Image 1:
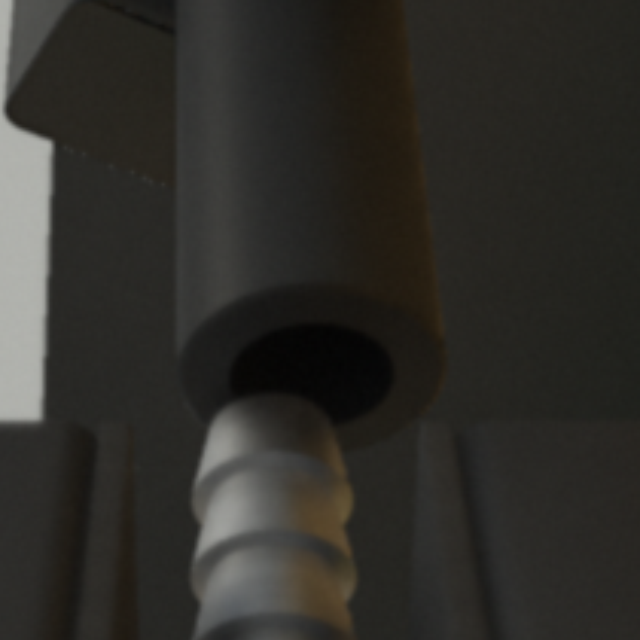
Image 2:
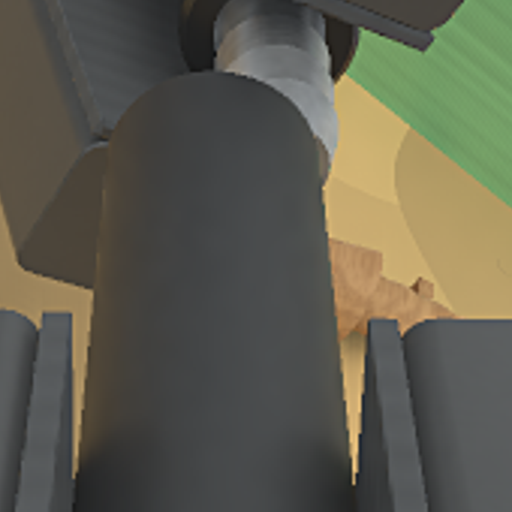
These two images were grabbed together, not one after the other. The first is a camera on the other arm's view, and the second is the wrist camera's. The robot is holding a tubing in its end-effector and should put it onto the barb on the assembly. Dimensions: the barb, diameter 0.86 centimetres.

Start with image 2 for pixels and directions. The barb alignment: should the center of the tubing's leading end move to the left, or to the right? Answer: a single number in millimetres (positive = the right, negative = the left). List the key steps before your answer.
Leading end at (212, 165), barb at (281, 166)
Gap along the axis ≈ 0.4 mm
Pushed straight on, it lands at (212, 162)
Its miss has a component of 68.7 px to the left
Scale that way ≈ 14.6 px/mm
Offset = 68.7 / 14.6 = 4.7 mm
So: 4.7

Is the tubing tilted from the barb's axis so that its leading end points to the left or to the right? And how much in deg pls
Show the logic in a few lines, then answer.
Leading end at (212, 165)
30 mm back along its center line: (213, 426)
If it were straight, that would be at (220, 440)
The difference has a component of 5.7 px to the left
At about 18.19 px/mm, that's 5.7 / 18.19 = 0.3 mm
Its tail end leans asin(0.3 / 30) = 1° that way, so its leading end points to the right
So: 1° right

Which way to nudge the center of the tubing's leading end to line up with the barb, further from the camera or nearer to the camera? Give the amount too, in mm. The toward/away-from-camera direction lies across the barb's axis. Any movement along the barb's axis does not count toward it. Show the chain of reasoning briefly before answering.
Image 2: leading end at (212, 165), barb at (281, 166)
Image 1: leading end at (311, 377), barb at (271, 433)
Let g be the gap along the axis, d the offset away from image 2's camera, and s the offset to the right in image 2
s ≈ -4.7 mm
In image 2 it looks -0.5 mm out along the axis: 0.51 g + 0.86 d + 0.03 s = -0.5
In image 1 it looks 3.0 mm out along the axis: 0.77 g - 0.38 d - 0.52 s = 3.0
Solving: g = 0.4 mm, d = -0.7 mm
So: 0.7 mm further

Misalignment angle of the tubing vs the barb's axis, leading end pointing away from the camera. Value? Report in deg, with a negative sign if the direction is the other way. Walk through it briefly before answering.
Leading end at (212, 165)
30 mm back along its center line: (213, 426)
If it were straight, that would be at (220, 440)
The difference has a component of 14.7 px nearer to the camera
At about 14.38 px/mm, that's 14.7 / 14.38 = 1.0 mm
Its tail end leans asin(1.0 / 30) = 2° that way, so its leading end points further from the camera
So: 2
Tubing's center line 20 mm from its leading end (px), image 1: (296, 125)
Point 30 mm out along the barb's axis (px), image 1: (266, 85)
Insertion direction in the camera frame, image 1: [-0.01, 0.73, -0.68]
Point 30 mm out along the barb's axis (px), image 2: (306, 440)
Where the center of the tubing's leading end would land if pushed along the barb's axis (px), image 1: (311, 383)

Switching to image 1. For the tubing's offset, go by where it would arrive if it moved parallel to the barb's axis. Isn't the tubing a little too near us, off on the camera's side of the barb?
Yes

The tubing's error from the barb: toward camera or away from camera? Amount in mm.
Toward camera, 4.2 mm.
